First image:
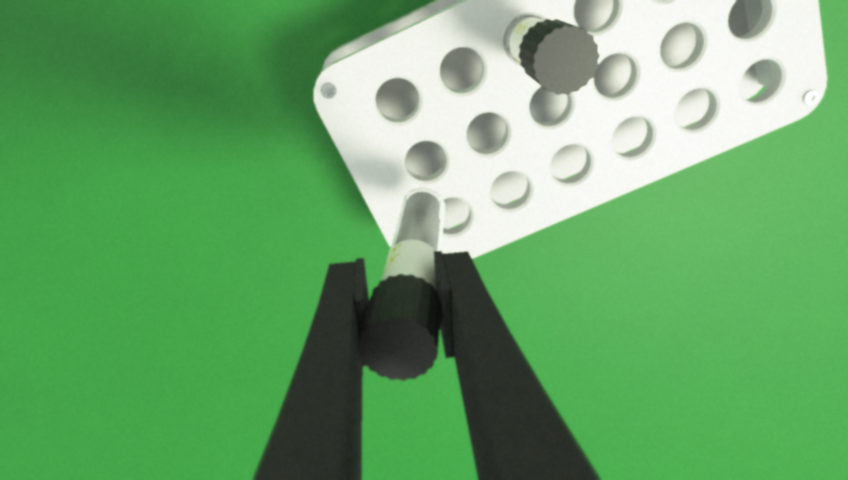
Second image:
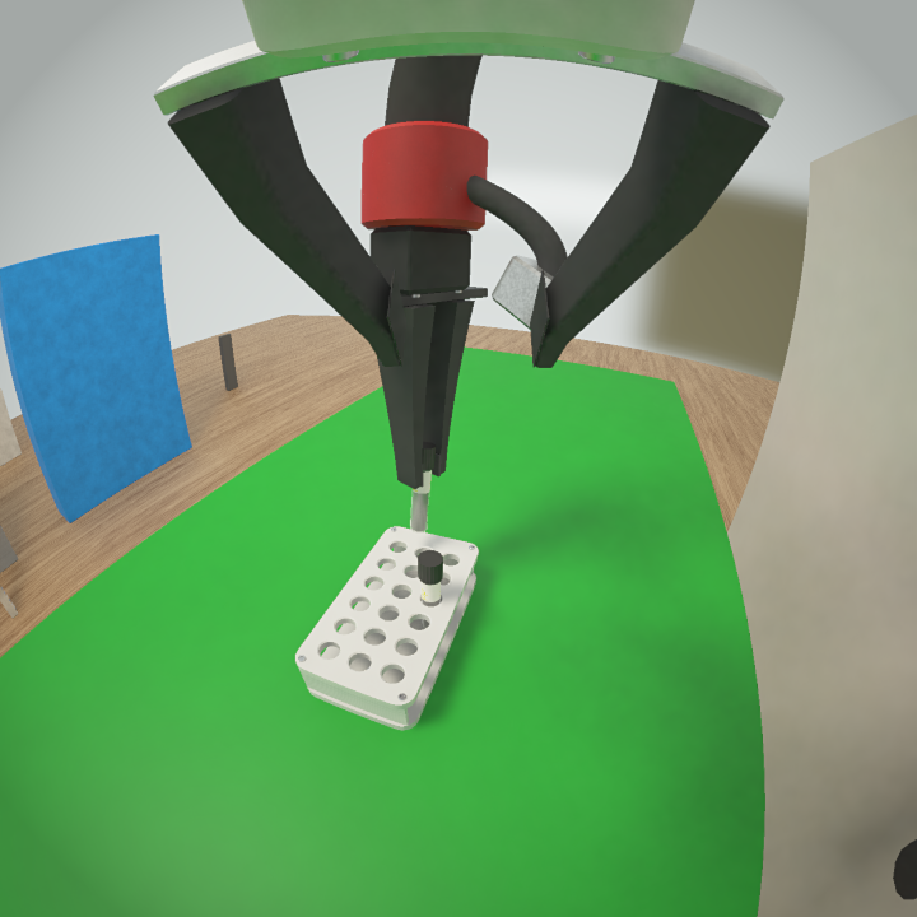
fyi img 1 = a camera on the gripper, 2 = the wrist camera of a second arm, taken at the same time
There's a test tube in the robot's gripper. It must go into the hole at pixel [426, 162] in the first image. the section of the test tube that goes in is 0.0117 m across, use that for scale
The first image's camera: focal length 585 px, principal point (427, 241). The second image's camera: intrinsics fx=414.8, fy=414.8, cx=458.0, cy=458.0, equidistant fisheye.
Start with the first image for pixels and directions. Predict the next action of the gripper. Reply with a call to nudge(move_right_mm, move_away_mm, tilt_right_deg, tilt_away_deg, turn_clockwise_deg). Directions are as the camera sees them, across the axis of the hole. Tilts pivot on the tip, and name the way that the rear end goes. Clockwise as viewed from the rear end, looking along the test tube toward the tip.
nudge(3.5, -6.5, 9, -1, 0)
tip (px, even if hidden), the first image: (423, 205)
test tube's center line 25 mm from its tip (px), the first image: (415, 251)
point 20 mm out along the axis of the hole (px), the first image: (432, 186)
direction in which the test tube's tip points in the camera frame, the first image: [0.07, -0.49, 0.87]
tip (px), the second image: (418, 529)
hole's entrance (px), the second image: (424, 552)
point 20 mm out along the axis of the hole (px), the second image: (423, 530)
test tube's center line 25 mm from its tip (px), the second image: (420, 496)
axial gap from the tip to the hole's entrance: 16 mm
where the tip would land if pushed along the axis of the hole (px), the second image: (418, 546)
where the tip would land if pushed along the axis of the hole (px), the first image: (419, 185)
